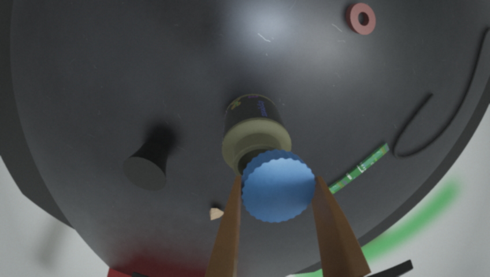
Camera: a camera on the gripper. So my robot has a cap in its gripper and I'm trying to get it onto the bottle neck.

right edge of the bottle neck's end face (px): (284, 161)
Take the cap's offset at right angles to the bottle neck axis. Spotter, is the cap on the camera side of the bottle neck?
No
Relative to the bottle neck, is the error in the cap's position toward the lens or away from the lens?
Away from the lens
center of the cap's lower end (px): (275, 181)
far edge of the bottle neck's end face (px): (263, 182)
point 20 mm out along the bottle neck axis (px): (263, 190)
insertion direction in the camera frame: [-0.05, -0.58, 0.82]
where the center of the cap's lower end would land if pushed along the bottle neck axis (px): (272, 167)
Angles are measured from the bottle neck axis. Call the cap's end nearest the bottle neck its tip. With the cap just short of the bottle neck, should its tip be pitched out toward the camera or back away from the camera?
Out toward the camera
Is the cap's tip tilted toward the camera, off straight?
No.
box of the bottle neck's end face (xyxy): [233, 145, 284, 182]
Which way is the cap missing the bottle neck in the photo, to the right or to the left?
It's missing it to the right.
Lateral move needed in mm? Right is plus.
-7.8 mm
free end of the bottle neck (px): (259, 166)
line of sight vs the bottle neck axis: 44.5°
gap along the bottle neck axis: 0.0122 m
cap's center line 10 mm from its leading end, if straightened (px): (277, 194)
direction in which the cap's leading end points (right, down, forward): [-0.05, -0.25, 0.97]
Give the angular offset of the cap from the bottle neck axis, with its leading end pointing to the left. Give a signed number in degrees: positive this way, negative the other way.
4.3
